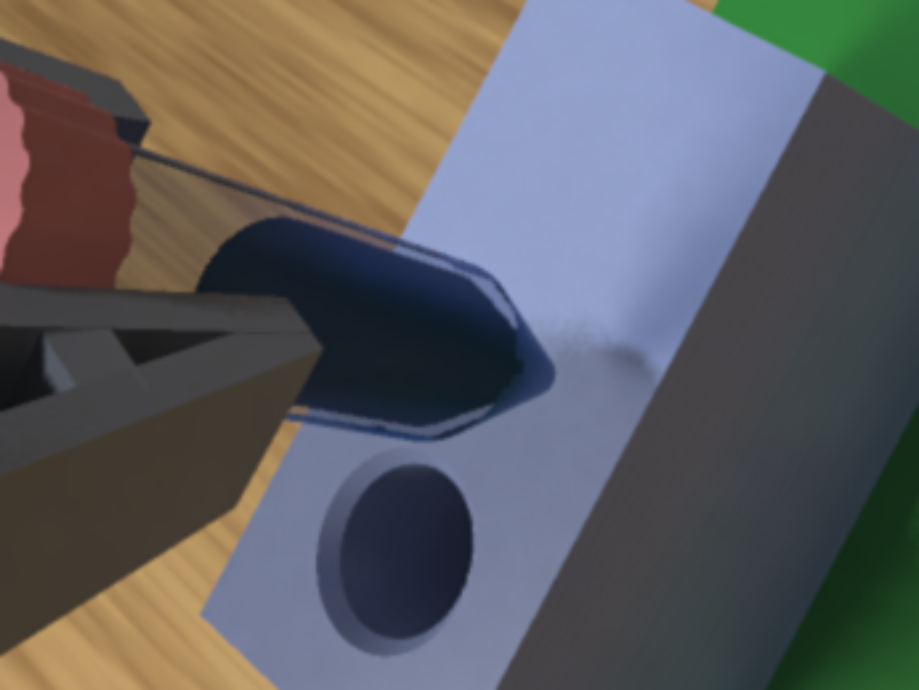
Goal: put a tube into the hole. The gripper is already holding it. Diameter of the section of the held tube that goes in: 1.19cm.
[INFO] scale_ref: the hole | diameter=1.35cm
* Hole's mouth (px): [393, 550]
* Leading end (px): [537, 375]
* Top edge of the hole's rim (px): [407, 462]
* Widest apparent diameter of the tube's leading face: 42 px
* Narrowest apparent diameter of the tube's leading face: 35 px
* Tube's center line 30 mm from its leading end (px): [189, 286]
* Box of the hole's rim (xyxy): [327, 463, 462, 639]
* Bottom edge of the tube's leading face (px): [534, 396]
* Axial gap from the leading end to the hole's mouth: 5.2 mm
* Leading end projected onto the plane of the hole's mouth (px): [584, 383]
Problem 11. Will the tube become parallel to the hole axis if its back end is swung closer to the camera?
No
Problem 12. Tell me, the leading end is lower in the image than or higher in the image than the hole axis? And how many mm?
Higher, 13.6 mm
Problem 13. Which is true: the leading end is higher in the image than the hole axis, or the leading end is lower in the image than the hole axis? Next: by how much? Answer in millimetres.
Higher, 13.6 mm
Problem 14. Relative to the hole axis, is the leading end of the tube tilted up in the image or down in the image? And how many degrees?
Down, 2°
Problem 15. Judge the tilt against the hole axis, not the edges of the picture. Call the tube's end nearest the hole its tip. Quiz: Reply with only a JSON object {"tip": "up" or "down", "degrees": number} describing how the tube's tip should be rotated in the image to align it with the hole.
{"tip": "up", "degrees": 2}
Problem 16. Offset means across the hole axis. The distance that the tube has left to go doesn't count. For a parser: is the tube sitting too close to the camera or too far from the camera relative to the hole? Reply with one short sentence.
It is too close to the camera.
